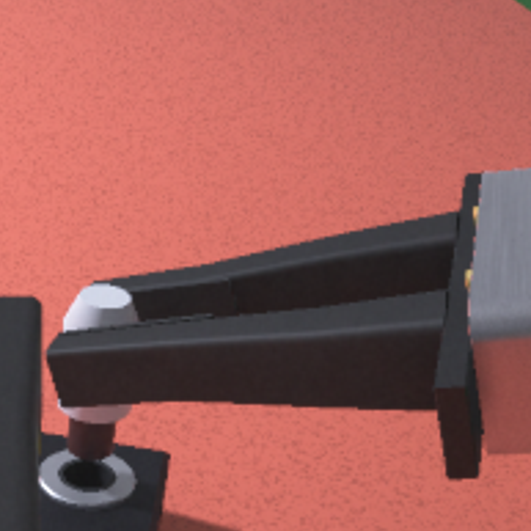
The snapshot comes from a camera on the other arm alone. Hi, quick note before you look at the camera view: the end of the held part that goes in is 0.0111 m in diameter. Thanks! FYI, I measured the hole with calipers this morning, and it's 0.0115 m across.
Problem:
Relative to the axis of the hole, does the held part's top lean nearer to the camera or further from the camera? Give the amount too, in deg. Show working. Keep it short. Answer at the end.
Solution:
Tip at (89, 453)
30 mm back along its center line: (100, 343)
If it were straight, that would be at (100, 343)
The difference has a component of 0.1 px further from the camera
At about 2.18 px/mm, that's 0.1 / 2.18 = 0.0 mm
Its top leans asin(0.0 / 30) = 0° that way
Answer: 0°
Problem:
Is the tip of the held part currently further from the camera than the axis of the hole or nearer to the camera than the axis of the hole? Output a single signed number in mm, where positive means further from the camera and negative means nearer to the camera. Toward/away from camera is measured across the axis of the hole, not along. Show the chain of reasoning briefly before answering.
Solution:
Tip at (89, 453), hole at (87, 475)
Gap along the axis ≈ 6.4 mm
Pushed straight in, it lands at (87, 475)
Its miss has a component of 0.0 px nearer to the camera
Scale that way ≈ 2.39 px/mm
Offset = 0.0 / 2.39 = 0.0 mm
Answer: 0.0
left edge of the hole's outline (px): (63, 472)
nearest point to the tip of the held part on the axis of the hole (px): (89, 453)
